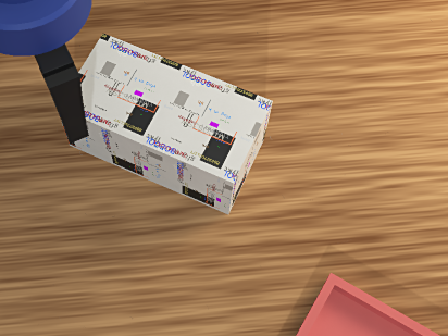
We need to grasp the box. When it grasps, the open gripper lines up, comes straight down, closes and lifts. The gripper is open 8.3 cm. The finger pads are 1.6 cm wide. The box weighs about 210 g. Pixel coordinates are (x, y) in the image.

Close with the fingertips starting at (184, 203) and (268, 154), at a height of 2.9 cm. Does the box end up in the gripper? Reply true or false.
false
